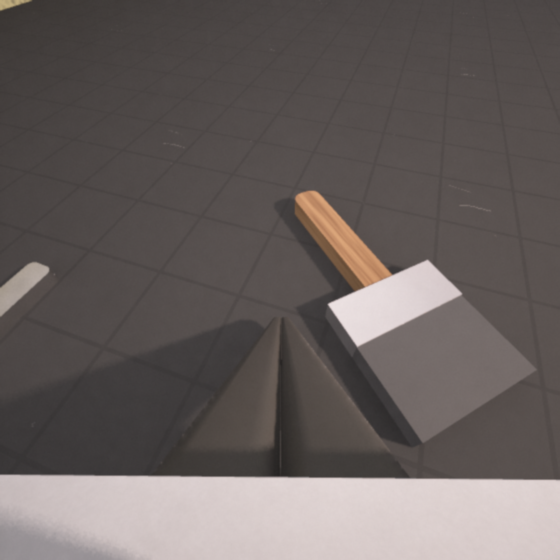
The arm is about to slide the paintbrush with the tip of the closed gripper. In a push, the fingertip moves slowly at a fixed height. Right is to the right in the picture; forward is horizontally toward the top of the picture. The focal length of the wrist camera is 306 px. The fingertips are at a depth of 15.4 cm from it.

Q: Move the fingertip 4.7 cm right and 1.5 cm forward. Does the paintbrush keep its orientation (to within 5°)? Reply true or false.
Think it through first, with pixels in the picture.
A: The push goes from (281, 328) to (370, 303).
In the picture, it goes mostly right.
The center of mass is at (389, 302).
The push's line passes through the center of mass.
Pushing right, through the center of mass, slides it with almost no turn.
Answer: true

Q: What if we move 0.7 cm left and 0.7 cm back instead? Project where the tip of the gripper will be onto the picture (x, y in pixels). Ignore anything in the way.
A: (267, 342)
